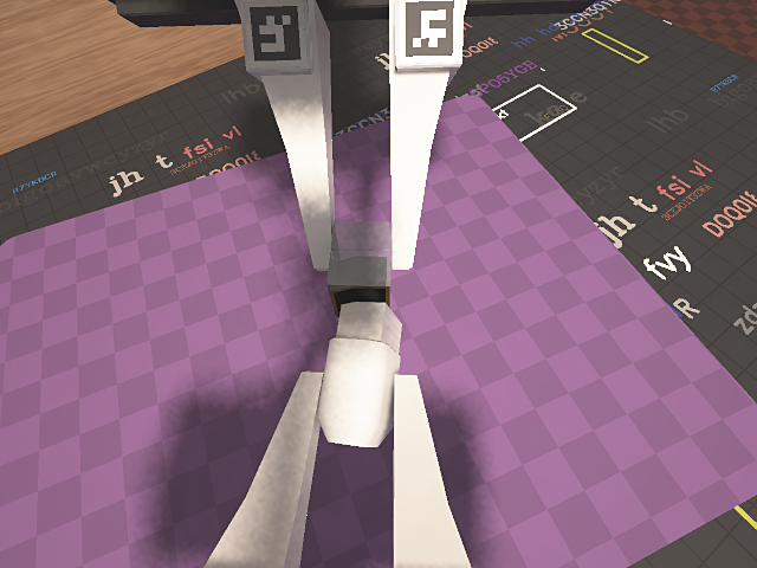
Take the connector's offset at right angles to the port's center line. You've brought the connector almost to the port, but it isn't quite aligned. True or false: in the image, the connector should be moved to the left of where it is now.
True
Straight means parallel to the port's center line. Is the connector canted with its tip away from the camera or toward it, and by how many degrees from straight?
Tip toward the camera, 10°
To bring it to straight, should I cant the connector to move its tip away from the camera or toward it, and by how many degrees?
Tip away from the camera, 10°
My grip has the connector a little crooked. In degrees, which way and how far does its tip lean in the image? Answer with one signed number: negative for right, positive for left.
-5°
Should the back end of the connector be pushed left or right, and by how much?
Right, 5°
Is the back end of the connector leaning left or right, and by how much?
Left, 5°
